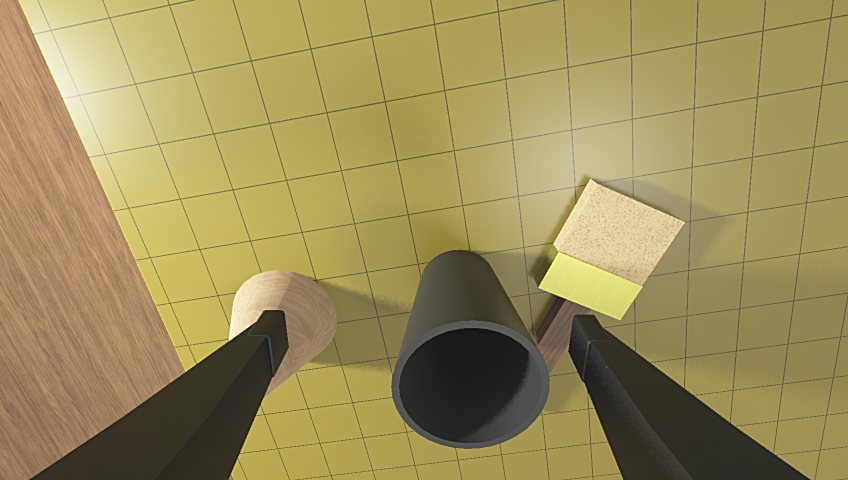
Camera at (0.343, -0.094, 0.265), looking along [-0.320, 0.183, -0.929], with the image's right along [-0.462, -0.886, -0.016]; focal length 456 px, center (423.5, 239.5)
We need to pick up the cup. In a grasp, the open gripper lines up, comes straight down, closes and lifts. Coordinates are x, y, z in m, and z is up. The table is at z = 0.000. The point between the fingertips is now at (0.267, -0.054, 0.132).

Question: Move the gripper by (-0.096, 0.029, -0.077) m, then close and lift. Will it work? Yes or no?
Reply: No

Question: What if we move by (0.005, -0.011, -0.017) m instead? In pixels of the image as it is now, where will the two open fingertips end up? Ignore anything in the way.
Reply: (317, 281) and (580, 285)

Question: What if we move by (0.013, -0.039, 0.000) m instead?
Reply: (366, 251) and (671, 255)

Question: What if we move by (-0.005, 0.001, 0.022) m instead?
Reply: (271, 385) and (593, 391)

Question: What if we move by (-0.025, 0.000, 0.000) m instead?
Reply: (325, 382) and (595, 386)
